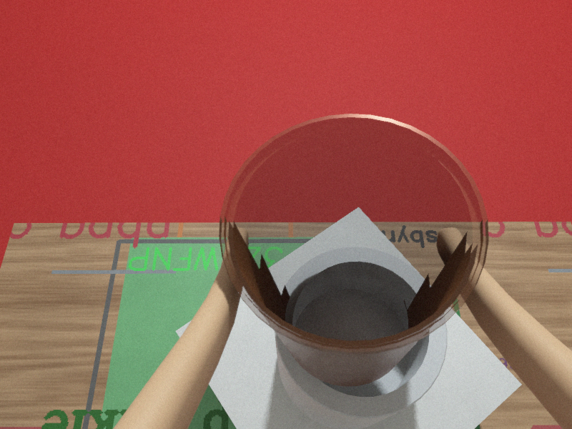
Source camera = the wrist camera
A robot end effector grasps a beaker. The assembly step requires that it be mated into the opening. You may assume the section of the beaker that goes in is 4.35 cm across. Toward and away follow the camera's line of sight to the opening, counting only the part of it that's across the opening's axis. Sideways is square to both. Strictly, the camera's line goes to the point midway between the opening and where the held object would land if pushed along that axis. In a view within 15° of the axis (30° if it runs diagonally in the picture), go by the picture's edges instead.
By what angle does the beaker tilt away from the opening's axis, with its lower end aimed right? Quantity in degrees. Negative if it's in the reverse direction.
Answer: 5
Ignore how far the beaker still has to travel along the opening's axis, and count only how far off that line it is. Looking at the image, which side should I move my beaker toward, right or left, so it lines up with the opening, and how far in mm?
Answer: Right, 5.2 mm
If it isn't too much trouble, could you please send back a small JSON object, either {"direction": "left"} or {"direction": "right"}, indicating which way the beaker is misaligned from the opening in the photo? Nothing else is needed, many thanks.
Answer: {"direction": "left"}
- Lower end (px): (345, 319)
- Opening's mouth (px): (360, 324)
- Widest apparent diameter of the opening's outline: 141 px
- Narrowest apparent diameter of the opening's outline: 130 px
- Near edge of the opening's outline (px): (332, 388)
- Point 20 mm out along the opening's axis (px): (369, 307)
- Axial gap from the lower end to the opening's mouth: 3.2 mm
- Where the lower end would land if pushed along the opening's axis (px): (344, 322)
